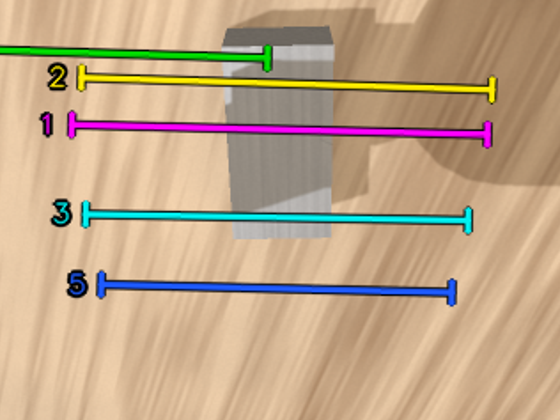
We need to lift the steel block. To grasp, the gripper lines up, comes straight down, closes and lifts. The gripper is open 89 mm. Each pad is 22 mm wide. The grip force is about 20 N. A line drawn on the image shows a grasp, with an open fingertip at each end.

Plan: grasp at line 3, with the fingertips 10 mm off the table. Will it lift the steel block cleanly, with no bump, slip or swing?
Yes.
